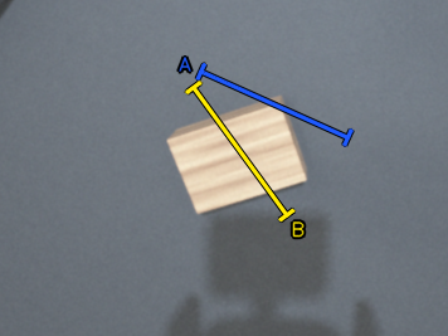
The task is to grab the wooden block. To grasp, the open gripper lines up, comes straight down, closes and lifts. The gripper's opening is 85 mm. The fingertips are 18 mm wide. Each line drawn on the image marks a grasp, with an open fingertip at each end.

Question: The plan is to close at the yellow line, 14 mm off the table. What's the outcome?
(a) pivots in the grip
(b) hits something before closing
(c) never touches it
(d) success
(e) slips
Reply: d
